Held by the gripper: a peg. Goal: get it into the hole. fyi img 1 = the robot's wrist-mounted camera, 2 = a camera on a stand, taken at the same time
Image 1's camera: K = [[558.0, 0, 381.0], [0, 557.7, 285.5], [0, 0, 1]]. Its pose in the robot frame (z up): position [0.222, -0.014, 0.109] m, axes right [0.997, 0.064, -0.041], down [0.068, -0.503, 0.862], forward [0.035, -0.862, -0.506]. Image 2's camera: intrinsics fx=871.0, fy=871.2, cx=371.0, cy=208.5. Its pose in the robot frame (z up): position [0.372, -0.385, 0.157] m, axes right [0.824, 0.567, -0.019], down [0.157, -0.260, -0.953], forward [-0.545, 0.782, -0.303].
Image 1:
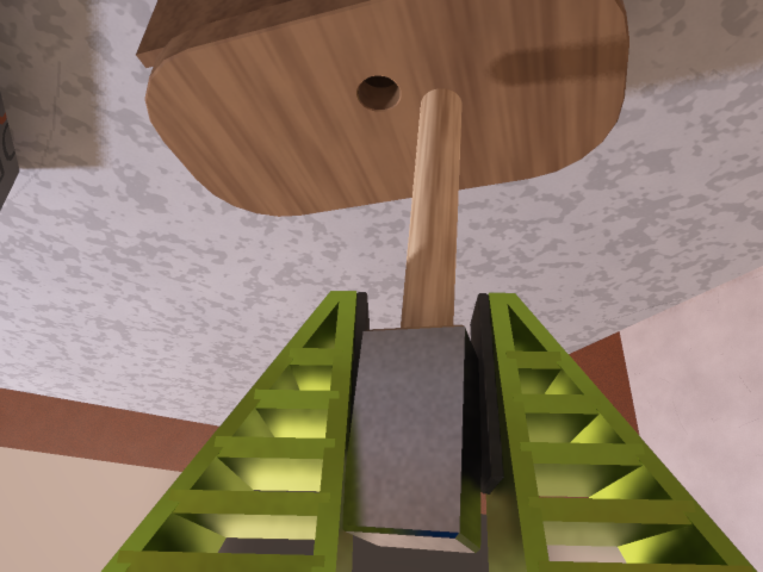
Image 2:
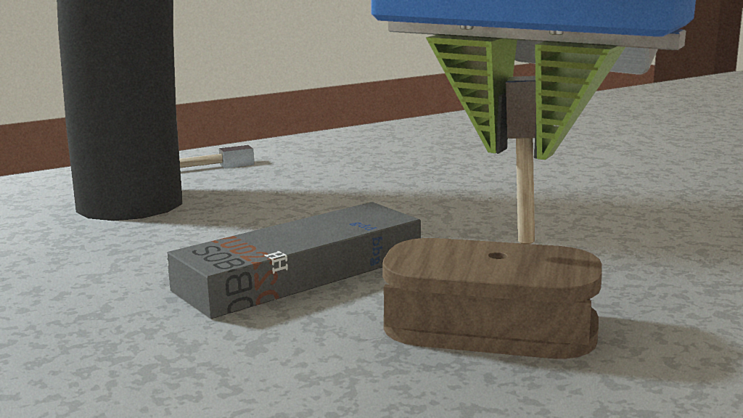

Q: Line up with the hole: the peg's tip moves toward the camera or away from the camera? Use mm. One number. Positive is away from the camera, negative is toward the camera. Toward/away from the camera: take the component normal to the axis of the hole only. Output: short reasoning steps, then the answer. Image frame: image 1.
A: Image 1: tip at (441, 102), hole at (378, 94)
Image 2: tip at (526, 242), hole at (497, 255)
Let g be the gap along the axis, d the offset away from image 1's camera, and s the offset to the right in image 1
s ≈ 10.7 mm
In image 1 it looks 0.6 mm out along the axis: 0.65 g + 0.76 d - 0.06 s = 0.6
In image 2 it looks 5.9 mm out along the axis: 0.94 g - 0.33 d - 0.13 s = 5.9
Solving: g = 6.4 mm, d = -3.8 mm
So: 3.8
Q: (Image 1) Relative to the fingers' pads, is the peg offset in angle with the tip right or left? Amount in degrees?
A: right, 4°
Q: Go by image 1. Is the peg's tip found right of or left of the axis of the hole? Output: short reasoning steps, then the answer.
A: Tip at (441, 102), hole at (378, 94)
Gap along the axis ≈ 6.4 mm
Pushed straight in, it lands at (440, 76)
Its miss has a component of 61.6 px right
Scale that way ≈ 5.77 px/mm
Offset = 61.6 / 5.77 = 10.7 mm
So: right
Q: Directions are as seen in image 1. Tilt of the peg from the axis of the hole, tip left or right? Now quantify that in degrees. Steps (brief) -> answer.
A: Tip at (441, 102)
50 mm back along its center line: (422, 393)
If it were straight, that would be at (446, 394)
The difference has a component of 24.4 px left
At about 8.43 px/mm, that's 24.4 / 8.43 = 2.9 mm
Its tail end leans asin(2.9 / 50) = 3° that way, so its tip points right
So: right, 3°
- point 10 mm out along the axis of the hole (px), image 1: (376, 135)
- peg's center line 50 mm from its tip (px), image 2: (523, 120)
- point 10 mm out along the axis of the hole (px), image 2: (498, 232)
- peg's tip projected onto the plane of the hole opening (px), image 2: (526, 256)
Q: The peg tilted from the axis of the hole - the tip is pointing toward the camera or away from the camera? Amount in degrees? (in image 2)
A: toward, 1°
